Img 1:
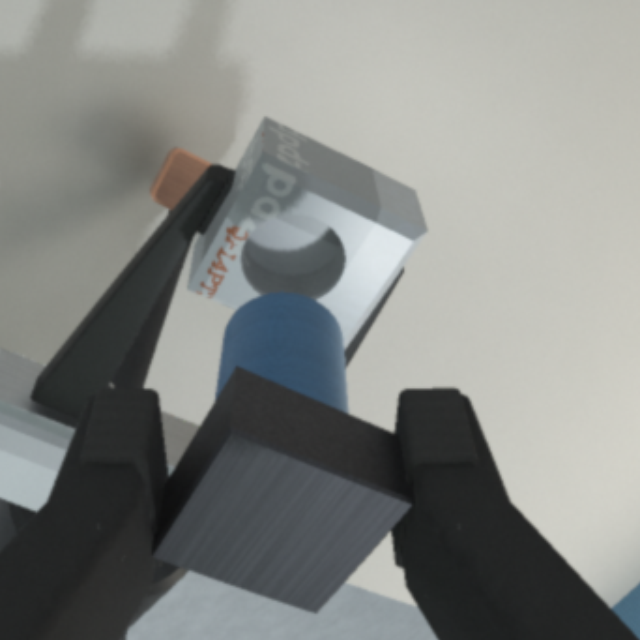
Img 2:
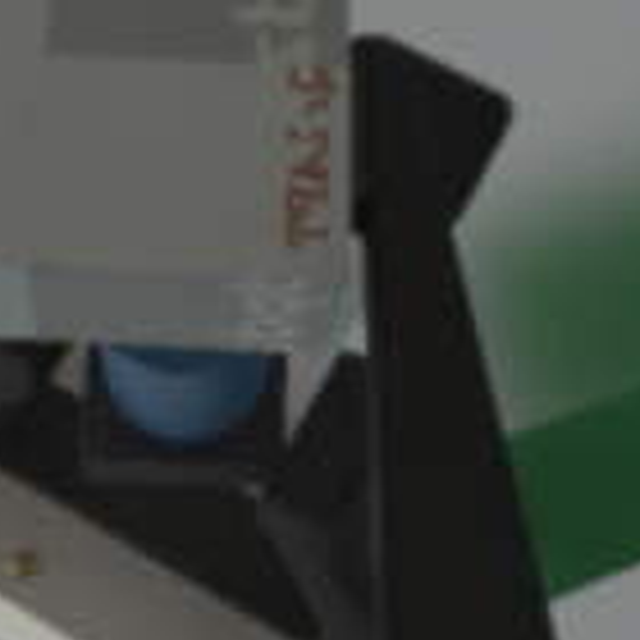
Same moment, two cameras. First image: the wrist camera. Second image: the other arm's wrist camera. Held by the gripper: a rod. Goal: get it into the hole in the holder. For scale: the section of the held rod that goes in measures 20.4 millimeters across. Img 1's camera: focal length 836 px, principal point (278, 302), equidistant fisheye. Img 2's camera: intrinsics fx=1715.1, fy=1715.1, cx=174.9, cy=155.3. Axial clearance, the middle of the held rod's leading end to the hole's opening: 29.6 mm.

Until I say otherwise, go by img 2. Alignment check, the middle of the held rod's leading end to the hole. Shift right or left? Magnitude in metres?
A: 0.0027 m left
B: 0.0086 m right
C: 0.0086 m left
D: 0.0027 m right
A

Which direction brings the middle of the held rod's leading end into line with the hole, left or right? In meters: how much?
left, 0.0027 m

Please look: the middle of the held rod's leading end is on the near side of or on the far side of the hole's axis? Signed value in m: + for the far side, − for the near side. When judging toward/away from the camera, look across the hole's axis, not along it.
+0.0005

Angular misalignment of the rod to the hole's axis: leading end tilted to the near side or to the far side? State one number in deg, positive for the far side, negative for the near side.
-3

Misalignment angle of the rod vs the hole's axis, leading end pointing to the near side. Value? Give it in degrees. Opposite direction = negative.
+3

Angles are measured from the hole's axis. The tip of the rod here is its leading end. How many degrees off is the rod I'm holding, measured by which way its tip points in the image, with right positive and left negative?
-3°

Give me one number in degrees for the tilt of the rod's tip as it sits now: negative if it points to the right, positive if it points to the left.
+3°
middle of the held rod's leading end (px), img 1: (283, 344)
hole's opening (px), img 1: (293, 260)
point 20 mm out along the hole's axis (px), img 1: (295, 319)
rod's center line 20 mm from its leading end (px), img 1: (281, 418)
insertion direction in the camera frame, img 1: [0.00, -0.57, 0.82]
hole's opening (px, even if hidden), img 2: (160, 178)
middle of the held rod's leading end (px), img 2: (180, 286)
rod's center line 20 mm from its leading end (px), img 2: (184, 338)
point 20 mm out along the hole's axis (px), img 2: (157, 256)
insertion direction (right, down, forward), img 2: [0.02, -0.43, -0.90]
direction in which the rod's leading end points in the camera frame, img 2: [-0.03, -0.39, -0.92]
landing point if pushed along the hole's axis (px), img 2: (189, 174)
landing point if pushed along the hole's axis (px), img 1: (282, 253)
